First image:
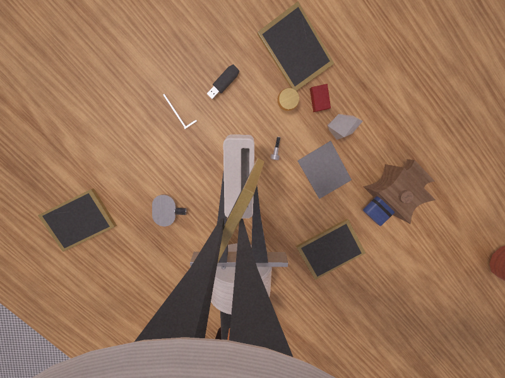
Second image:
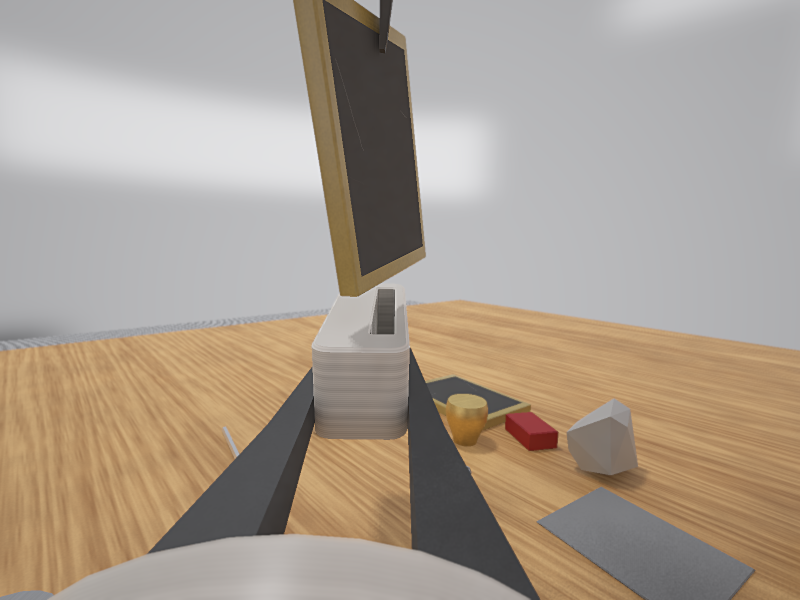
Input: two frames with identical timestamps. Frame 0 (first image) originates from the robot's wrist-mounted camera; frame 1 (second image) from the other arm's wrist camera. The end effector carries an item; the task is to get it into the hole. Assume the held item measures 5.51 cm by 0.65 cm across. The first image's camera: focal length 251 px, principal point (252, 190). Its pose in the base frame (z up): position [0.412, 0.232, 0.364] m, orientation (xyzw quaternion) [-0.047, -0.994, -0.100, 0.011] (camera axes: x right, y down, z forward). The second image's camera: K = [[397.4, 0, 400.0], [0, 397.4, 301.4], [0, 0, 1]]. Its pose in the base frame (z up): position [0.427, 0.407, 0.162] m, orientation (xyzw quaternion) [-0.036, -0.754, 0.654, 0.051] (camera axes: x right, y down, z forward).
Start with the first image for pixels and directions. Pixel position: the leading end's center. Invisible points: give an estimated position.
(246, 187)
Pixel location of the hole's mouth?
(245, 179)
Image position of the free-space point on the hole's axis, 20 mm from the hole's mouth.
(244, 186)
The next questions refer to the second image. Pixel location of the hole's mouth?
(384, 306)
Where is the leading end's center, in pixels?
(390, 273)
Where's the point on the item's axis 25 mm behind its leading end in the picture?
(381, 198)
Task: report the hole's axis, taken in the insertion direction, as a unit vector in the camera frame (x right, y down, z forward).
[-0.02, 0.96, 0.28]
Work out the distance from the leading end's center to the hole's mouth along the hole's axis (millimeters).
12.6
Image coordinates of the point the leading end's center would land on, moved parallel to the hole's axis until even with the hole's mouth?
(389, 309)
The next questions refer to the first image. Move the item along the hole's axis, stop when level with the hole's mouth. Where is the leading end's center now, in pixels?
(247, 183)
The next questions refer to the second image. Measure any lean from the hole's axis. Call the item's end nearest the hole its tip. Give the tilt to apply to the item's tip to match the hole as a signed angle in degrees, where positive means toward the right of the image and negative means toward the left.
-8°
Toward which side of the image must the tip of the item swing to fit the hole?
Left
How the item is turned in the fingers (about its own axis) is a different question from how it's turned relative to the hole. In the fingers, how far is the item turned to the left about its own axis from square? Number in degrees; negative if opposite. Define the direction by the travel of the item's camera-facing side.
25
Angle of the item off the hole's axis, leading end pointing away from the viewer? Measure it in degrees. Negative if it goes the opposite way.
0
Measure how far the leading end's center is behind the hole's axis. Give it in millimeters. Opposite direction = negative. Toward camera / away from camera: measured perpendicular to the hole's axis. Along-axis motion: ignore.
-3.6
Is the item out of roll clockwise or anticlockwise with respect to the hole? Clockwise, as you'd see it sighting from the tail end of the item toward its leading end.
Clockwise
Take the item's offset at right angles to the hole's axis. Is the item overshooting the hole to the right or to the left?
right
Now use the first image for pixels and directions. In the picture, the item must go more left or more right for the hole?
More left
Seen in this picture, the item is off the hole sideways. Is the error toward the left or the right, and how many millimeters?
Toward the right, 1.8 mm
